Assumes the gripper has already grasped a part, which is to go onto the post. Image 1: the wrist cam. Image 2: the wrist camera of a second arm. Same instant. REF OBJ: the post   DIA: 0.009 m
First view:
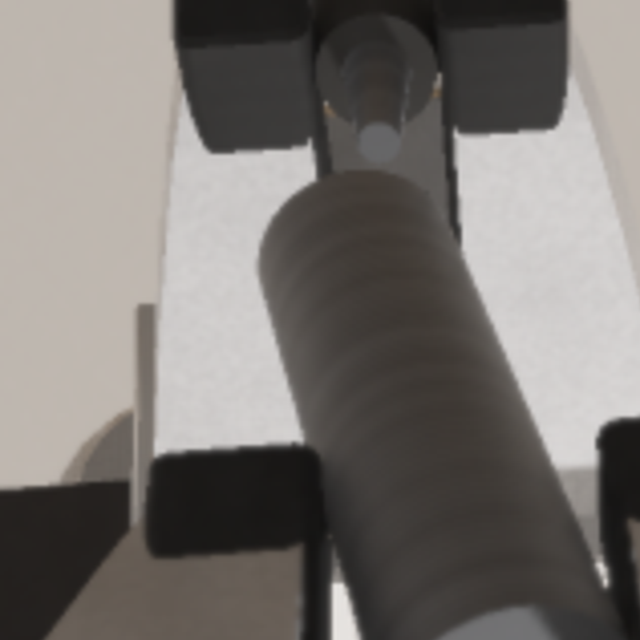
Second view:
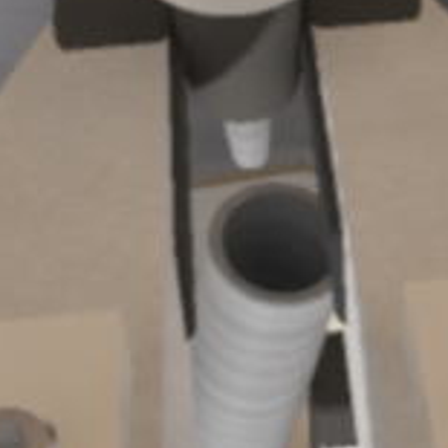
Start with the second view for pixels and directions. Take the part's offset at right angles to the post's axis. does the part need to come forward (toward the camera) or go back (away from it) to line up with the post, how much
back, 3 mm

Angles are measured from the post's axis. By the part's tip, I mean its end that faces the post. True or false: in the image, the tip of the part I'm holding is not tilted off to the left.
True

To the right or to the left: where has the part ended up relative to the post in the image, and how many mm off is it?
To the right, 2 mm

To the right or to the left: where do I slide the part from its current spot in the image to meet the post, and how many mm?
To the left, 2 mm

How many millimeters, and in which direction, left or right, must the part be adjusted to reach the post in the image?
2 mm, left
